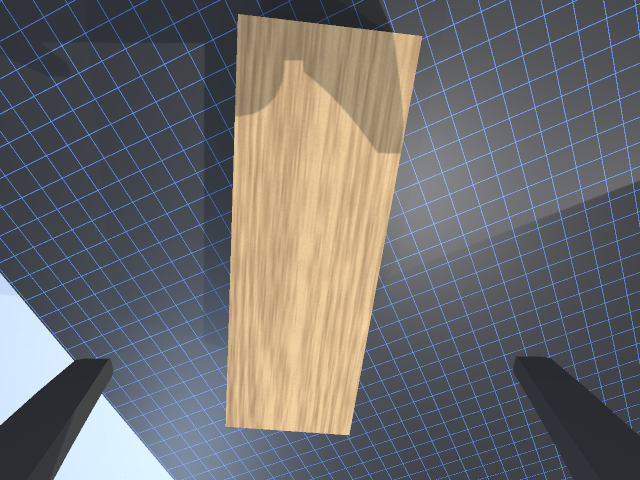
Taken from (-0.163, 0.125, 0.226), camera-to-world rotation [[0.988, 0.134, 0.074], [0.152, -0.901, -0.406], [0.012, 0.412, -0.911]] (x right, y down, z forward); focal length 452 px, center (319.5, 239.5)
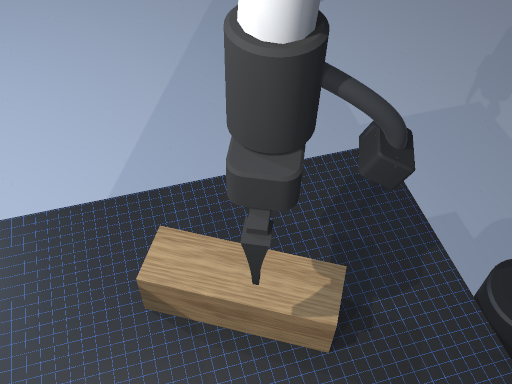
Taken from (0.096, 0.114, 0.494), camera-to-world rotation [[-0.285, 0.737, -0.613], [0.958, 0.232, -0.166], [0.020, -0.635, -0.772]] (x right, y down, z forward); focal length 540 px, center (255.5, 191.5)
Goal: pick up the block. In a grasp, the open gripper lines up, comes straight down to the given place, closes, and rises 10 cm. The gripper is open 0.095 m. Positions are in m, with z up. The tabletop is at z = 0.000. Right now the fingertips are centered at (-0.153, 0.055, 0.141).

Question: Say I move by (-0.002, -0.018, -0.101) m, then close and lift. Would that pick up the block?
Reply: Yes.

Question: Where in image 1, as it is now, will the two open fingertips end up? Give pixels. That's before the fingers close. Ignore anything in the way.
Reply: (200, 247) and (408, 246)
